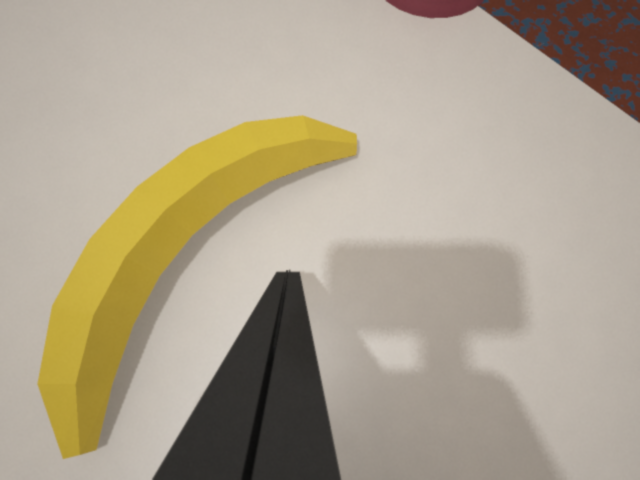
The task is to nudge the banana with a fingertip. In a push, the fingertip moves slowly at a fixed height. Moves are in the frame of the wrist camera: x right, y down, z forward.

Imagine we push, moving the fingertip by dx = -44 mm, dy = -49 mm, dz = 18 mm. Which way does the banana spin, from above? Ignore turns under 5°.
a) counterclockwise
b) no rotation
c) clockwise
a
